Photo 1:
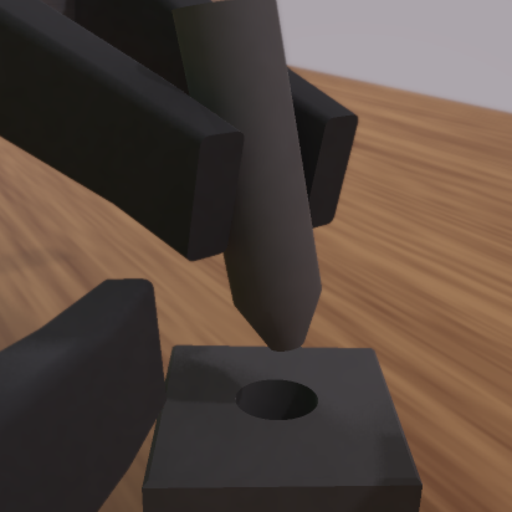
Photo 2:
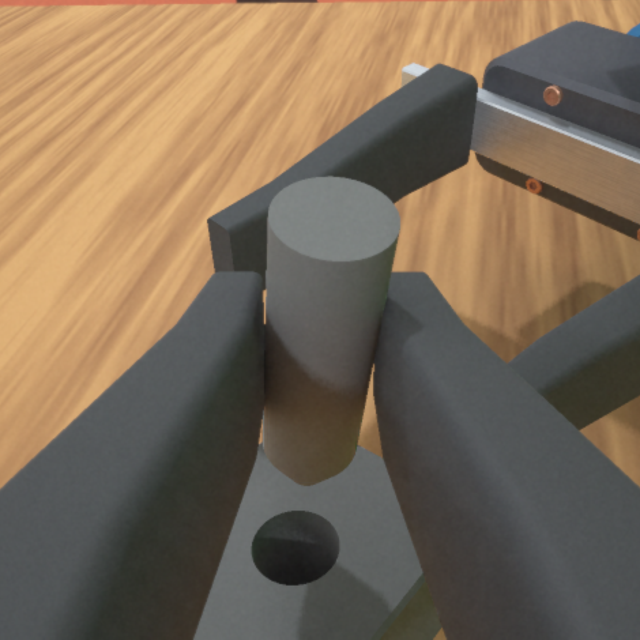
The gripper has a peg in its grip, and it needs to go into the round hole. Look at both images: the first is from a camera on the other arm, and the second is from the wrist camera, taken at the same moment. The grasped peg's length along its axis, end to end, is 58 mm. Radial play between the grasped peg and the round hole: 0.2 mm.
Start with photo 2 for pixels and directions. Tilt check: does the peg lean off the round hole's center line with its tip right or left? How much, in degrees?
Left, 6.2°
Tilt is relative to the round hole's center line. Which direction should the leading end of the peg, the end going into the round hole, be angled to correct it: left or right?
right
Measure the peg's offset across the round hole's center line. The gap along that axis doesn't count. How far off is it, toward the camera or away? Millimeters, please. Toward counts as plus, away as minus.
-5.0 mm
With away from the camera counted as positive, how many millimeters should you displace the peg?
-5.0 mm
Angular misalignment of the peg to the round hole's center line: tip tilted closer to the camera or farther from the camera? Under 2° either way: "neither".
Farther
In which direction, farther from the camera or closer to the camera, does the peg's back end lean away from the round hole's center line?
Closer
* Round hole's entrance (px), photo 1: [277, 398]
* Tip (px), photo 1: [286, 344]
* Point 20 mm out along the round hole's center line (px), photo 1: [280, 306]
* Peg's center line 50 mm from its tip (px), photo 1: [233, 55]
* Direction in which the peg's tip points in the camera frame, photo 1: [0.13, 0.91, 0.39]
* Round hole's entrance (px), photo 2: [295, 546]
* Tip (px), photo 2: [306, 469]
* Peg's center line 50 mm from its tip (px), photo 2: [329, 262]
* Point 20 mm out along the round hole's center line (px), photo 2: [286, 474]
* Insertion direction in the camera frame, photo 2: [0.06, 0.78, 0.62]
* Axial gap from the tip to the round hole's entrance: 14.9 mm
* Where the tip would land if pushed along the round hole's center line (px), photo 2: [311, 522]
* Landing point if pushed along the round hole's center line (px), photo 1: [283, 414]
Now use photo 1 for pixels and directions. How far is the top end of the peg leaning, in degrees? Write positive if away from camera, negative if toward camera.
+2.2°
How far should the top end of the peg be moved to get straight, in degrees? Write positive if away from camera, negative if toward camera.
-2.2°
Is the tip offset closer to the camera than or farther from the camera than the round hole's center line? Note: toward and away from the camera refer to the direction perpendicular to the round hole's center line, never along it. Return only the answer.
Closer
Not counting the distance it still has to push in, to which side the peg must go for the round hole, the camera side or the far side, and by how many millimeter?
To the far side, 5.9 mm.
